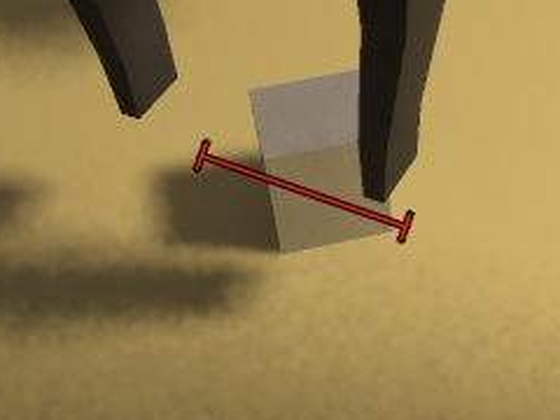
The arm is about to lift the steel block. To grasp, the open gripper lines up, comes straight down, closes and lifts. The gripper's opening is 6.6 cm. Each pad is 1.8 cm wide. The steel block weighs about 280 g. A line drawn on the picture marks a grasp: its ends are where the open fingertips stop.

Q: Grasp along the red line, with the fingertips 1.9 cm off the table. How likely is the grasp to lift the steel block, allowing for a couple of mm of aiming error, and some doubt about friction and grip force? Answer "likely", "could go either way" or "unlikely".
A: unlikely
